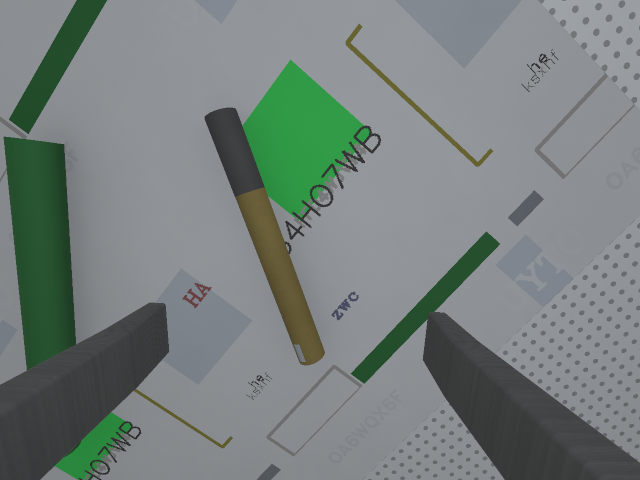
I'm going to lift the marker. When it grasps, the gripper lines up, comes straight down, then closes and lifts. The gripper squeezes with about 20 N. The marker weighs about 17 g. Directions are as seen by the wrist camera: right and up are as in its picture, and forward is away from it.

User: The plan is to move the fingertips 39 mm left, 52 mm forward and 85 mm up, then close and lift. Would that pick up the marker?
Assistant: Yes.
